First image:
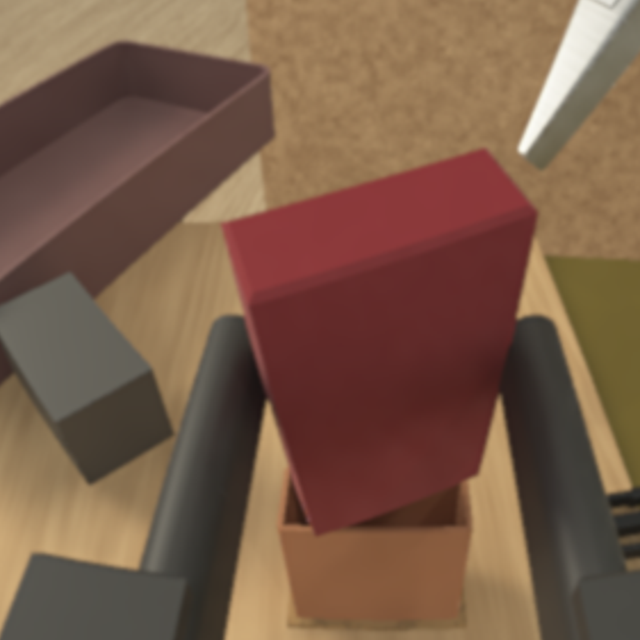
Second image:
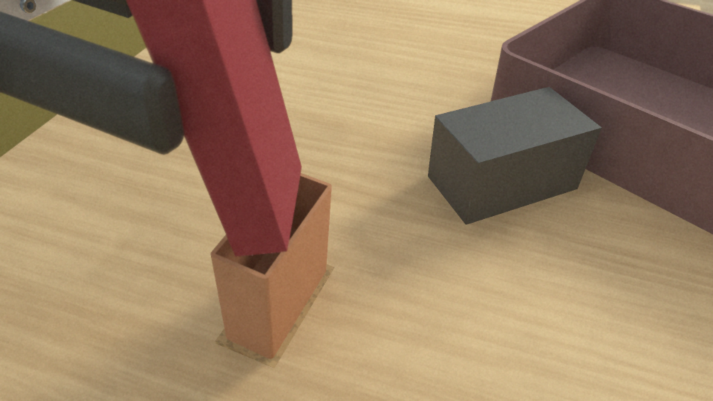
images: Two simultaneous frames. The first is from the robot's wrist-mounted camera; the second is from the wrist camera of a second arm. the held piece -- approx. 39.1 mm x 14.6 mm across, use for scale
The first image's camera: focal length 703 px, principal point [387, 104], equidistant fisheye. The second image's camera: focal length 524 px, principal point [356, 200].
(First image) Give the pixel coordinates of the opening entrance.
[375, 499]
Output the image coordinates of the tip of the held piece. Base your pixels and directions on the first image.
[386, 482]
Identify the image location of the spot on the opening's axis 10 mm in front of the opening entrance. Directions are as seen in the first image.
[374, 474]
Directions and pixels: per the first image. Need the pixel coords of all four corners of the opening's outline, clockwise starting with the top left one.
[289, 470], [461, 471], [467, 526], [282, 525]
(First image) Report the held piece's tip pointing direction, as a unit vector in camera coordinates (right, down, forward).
[0.01, 0.80, 0.60]
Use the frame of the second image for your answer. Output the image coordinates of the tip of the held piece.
[272, 210]
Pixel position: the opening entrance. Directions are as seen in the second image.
[275, 217]
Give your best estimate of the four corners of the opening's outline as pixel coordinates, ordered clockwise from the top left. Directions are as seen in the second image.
[284, 169], [328, 185], [264, 274], [215, 253]
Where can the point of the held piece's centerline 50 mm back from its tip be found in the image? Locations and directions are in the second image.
[220, 54]
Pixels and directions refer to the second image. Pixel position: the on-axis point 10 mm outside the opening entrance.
[274, 194]
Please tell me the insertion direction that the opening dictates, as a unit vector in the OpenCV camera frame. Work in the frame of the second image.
[-0.08, 0.70, 0.71]
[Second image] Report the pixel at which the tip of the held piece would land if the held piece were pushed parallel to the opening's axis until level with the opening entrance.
[273, 223]
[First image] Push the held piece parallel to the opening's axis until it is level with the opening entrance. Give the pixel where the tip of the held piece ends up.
[386, 497]
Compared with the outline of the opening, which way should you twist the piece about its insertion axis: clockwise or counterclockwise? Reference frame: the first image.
Twist it clockwise.
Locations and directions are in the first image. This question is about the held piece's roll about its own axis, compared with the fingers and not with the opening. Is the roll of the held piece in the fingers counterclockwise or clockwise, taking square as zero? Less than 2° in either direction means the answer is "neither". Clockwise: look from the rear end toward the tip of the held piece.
Counterclockwise
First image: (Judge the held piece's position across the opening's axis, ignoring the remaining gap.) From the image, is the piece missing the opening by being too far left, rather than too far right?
No
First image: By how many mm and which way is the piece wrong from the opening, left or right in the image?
2.6 mm right
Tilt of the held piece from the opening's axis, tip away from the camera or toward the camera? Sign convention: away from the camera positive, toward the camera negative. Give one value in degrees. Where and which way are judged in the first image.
15
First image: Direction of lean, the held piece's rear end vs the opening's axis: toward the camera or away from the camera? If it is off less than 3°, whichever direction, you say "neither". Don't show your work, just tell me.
Toward
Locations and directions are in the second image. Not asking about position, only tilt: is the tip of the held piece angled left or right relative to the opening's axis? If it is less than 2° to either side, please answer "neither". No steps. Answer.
Right
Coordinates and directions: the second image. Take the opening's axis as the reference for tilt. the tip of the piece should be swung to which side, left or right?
left
